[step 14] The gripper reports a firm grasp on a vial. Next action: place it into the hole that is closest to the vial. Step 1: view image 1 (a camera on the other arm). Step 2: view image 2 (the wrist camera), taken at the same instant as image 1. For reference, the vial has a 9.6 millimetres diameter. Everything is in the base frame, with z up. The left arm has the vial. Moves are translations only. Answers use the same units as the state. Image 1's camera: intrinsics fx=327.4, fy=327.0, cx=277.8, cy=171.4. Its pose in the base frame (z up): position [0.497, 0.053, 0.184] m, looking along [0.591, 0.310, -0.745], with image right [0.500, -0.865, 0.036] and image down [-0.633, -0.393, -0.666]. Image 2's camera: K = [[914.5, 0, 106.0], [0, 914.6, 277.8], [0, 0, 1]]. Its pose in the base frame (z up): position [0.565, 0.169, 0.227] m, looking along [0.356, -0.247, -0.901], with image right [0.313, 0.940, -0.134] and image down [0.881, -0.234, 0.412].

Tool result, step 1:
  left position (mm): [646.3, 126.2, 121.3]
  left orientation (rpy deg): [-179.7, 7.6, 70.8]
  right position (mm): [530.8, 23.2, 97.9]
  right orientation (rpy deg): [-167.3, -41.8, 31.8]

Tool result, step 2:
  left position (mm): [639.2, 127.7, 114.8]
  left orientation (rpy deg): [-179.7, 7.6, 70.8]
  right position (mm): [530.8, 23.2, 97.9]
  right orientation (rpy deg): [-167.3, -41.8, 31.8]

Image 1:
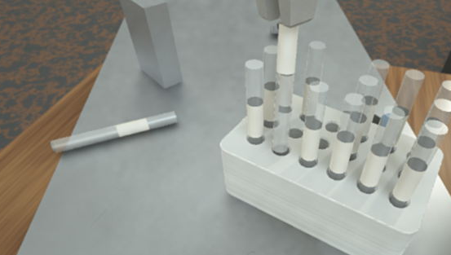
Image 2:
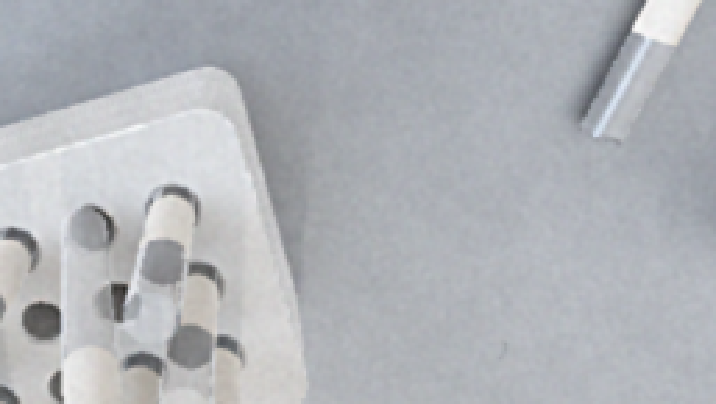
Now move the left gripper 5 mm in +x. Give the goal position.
[644.2, 127.7, 114.8]
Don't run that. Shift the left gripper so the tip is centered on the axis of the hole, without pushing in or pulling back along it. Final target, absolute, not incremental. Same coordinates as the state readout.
[641.9, 128.3, 114.8]
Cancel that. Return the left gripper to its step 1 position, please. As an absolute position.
[646.3, 126.2, 121.3]
